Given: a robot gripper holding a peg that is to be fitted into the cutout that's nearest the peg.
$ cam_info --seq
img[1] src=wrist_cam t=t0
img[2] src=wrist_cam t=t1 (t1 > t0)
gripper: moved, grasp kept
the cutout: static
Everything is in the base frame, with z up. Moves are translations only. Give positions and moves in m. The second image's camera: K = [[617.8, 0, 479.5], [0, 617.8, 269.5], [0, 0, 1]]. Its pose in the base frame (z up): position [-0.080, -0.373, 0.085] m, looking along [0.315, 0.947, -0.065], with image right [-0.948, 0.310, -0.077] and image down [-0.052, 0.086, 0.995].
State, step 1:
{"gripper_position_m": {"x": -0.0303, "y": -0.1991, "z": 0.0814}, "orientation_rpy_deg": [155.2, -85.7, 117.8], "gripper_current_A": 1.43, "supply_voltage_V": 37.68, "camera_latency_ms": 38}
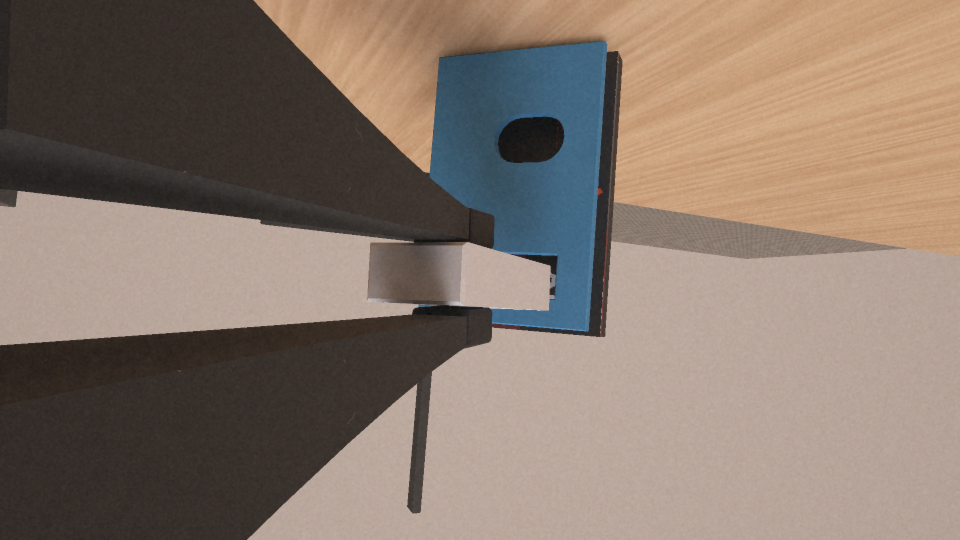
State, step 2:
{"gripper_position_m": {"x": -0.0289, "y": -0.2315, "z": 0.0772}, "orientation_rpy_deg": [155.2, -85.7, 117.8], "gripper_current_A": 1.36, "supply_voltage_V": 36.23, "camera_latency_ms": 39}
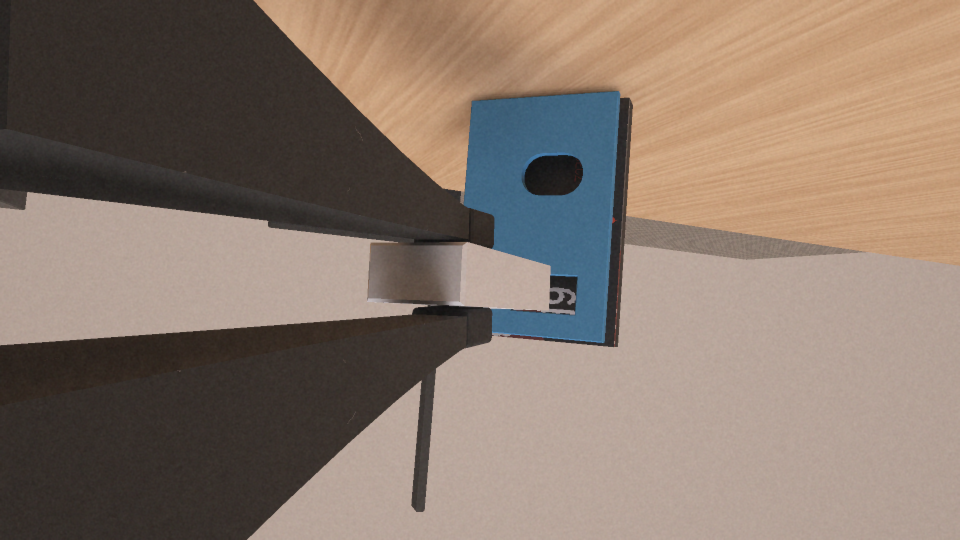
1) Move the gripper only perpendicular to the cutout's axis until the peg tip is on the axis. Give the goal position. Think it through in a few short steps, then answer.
Now at {"x": -0.0289, "y": -0.2315, "z": 0.0772}
Move by {"x": 0.0037, "y": 0.0003, "z": -0.0004}
x: -0.0289 + 0.0037 = -0.0252
y: -0.2315 + 0.0003 = -0.2312
z: 0.0772 - 0.0004 = 0.0768
Final answer: {"x": -0.0252, "y": -0.2312, "z": 0.0768}

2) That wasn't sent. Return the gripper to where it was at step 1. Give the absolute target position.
{"x": -0.0303, "y": -0.1991, "z": 0.0814}
